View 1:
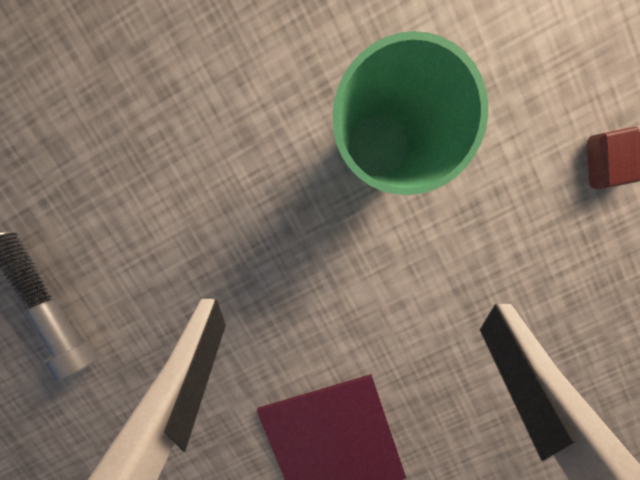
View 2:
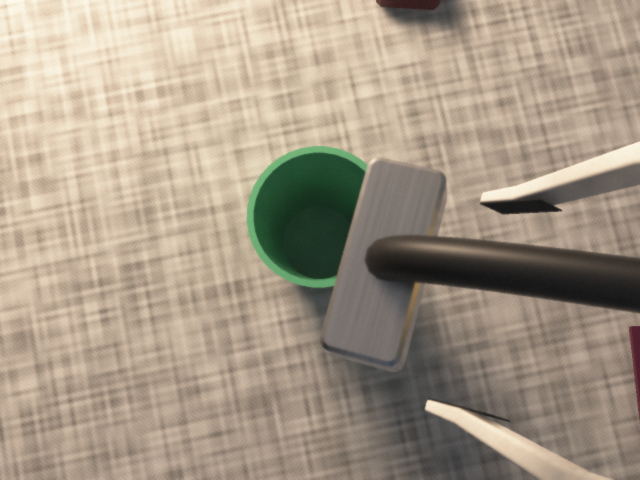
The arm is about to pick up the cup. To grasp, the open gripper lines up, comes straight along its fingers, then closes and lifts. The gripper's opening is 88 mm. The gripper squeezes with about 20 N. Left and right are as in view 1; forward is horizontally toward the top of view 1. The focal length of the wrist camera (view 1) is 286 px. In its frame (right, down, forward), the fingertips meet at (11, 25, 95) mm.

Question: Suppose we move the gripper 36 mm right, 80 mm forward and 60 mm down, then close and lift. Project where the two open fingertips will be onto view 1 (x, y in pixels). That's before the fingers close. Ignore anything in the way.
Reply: (328, 112) and (507, 113)

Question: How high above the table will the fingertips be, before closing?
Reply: 80 mm

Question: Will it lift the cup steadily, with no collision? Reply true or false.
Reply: true

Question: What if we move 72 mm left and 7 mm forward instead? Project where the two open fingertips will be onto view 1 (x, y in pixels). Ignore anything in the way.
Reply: (8, 290) and (269, 294)

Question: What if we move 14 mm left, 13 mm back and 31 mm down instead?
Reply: (217, 312) and (413, 316)

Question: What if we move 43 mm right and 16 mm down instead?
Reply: (347, 296) and (577, 300)

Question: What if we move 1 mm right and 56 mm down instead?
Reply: (260, 269) and (428, 272)
